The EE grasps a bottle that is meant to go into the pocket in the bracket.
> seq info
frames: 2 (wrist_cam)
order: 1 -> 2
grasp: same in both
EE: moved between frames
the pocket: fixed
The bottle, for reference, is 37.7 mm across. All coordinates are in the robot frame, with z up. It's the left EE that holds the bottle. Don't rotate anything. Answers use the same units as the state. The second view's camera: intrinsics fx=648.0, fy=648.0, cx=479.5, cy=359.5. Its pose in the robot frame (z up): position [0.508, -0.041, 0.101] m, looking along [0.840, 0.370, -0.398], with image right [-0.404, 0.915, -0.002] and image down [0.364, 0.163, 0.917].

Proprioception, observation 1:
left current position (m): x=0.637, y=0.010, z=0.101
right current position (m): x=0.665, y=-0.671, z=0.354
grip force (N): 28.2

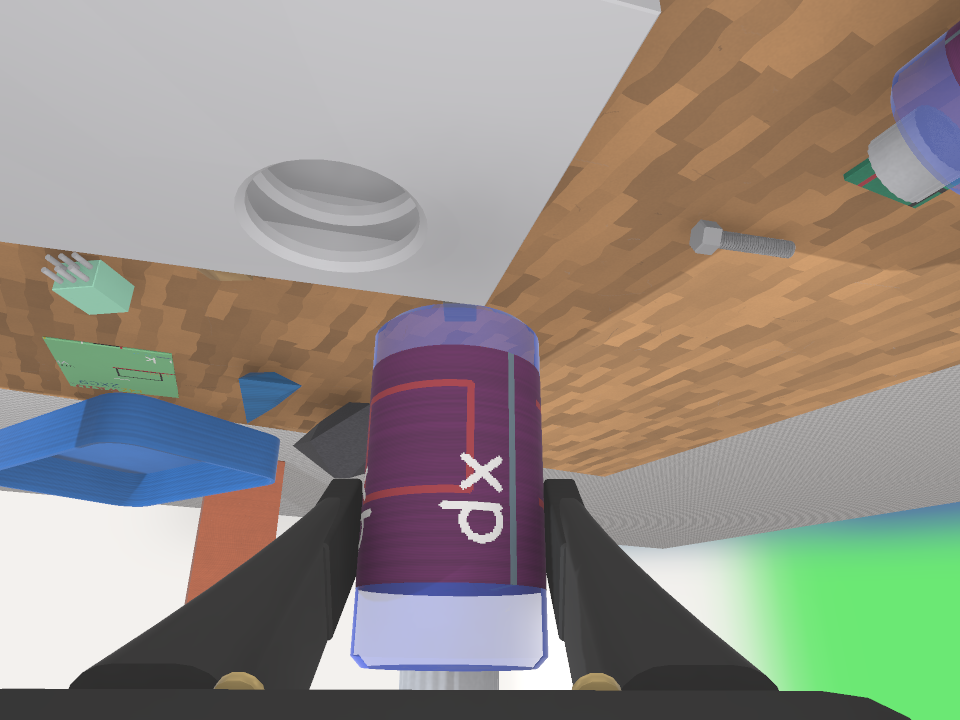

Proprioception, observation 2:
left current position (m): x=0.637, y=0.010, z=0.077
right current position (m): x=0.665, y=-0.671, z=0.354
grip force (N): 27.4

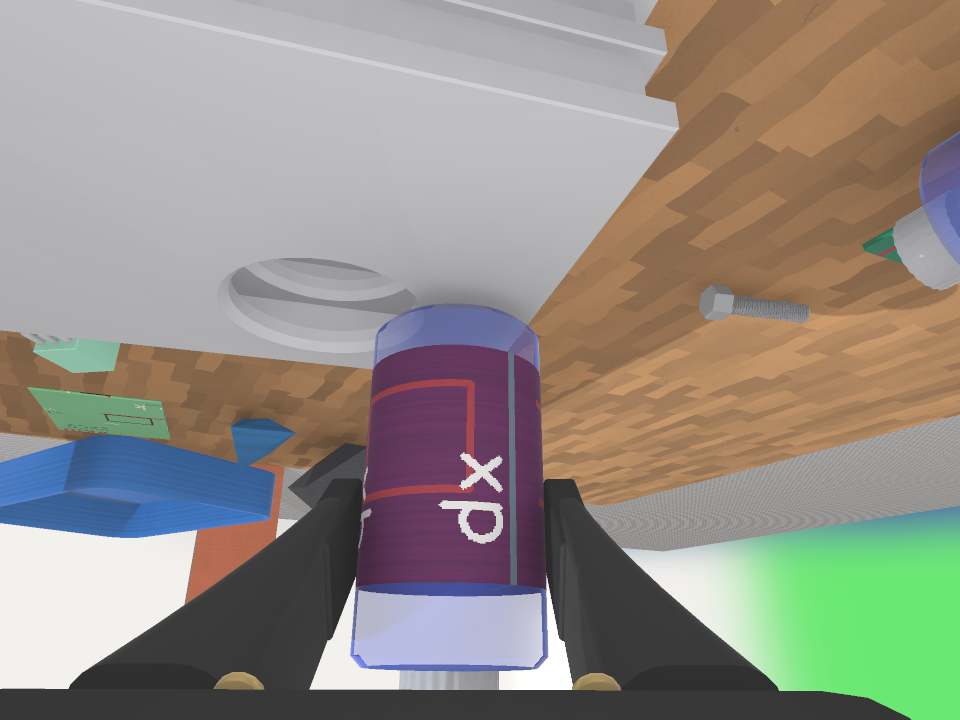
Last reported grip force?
27.4 N
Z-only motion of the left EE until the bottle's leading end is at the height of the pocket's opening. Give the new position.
x=0.637, y=0.010, z=0.074
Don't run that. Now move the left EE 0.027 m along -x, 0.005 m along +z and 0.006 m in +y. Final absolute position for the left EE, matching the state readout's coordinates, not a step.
x=0.610, y=0.016, z=0.082
